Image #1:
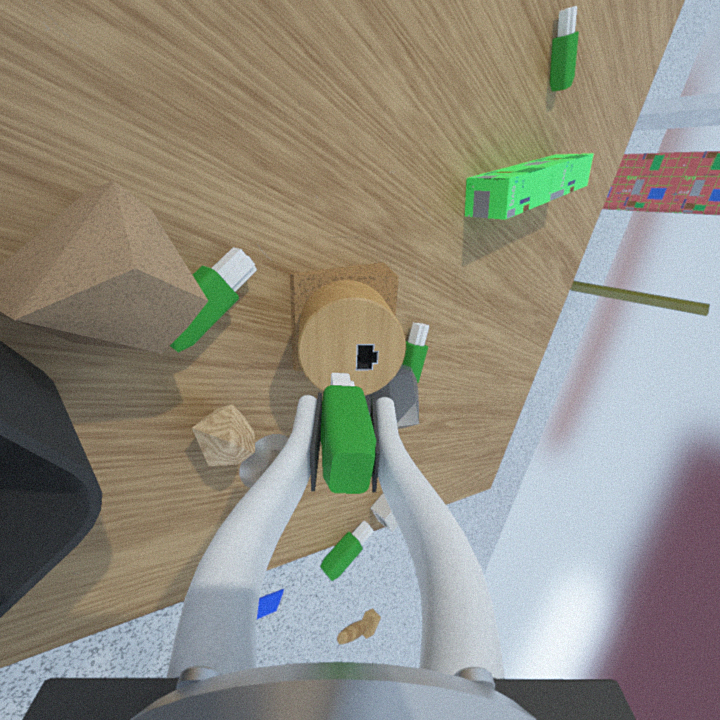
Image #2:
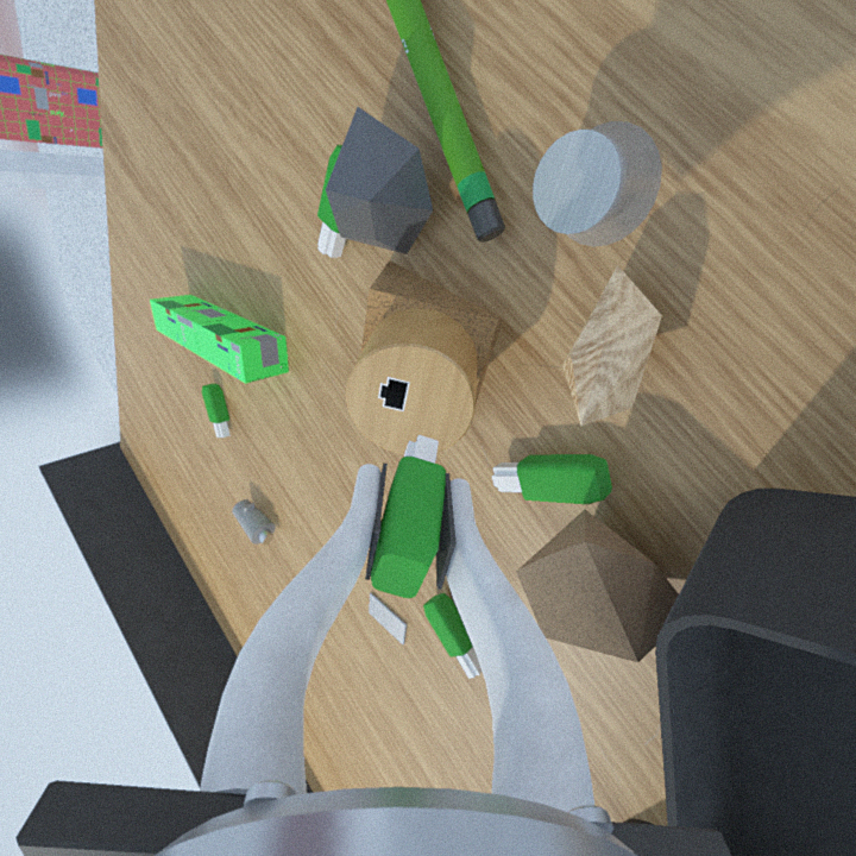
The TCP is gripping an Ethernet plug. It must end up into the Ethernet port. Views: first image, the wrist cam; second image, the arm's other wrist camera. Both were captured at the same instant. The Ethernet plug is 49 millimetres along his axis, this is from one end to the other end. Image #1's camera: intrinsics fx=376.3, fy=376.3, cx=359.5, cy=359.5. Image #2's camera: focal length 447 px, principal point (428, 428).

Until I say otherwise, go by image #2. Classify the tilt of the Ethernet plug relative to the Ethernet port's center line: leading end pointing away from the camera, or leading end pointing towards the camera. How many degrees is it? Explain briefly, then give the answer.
Leading end at (423, 451)
30 mm back along its center line: (410, 517)
If it were straight, that would be at (410, 518)
The difference has a component of 1.2 px towards the camera
At about 2.6 px/mm, that's 1.2 / 2.6 = 0.5 mm
Its back end leans asin(0.5 / 30) = 1° that way, so its leading end points away from the camera
=> Away, 1°
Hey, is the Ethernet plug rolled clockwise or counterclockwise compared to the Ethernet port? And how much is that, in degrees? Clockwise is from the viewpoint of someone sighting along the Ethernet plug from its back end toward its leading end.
Clockwise, 5°
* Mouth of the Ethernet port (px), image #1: (364, 357)
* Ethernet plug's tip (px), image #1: (338, 386)
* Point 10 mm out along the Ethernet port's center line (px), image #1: (367, 366)
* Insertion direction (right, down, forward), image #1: [-0.12, -0.41, 0.91]
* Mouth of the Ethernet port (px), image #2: (395, 394)
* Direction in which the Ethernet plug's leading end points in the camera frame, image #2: [0.11, -0.55, 0.83]
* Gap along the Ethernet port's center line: 29.0 mm
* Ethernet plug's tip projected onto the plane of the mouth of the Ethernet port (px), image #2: (432, 404)
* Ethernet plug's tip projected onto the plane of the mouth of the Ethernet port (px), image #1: (334, 356)
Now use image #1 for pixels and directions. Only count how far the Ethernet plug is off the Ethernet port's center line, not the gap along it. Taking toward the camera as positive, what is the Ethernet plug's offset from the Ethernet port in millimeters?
4.0 mm
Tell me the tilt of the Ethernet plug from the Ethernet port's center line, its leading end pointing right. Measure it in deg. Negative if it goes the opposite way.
0
